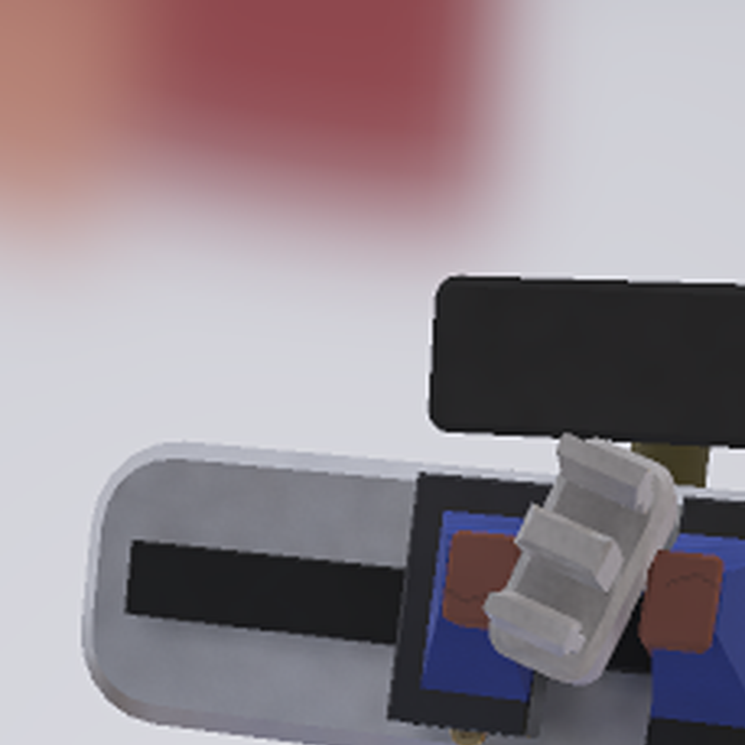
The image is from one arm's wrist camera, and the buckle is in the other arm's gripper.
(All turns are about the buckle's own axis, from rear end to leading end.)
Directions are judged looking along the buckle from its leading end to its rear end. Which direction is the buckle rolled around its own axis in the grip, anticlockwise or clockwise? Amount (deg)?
18 degrees clockwise
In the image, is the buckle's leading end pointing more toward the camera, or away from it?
toward
